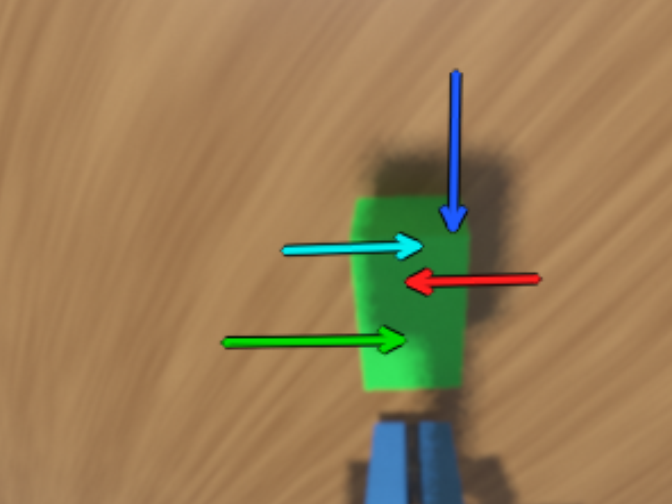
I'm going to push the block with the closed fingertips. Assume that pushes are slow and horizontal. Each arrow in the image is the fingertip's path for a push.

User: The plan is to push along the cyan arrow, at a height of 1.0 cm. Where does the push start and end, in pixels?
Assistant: From [285, 250] to [417, 246]

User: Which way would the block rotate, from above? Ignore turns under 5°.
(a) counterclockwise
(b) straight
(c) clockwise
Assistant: c
